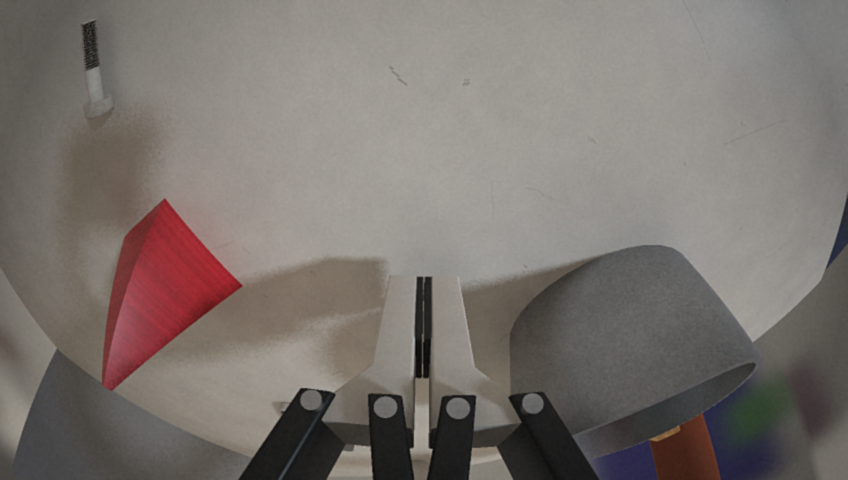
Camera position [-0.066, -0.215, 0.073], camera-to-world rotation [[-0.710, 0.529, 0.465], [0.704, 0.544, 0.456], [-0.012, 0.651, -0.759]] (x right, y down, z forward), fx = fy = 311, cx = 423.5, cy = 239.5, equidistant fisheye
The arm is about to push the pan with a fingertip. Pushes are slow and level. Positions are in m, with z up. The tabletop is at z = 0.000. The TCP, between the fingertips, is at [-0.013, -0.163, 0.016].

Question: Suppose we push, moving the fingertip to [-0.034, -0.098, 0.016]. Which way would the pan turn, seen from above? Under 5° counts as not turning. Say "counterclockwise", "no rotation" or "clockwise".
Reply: no rotation

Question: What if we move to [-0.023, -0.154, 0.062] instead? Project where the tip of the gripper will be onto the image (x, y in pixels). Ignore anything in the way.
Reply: [479, 458]
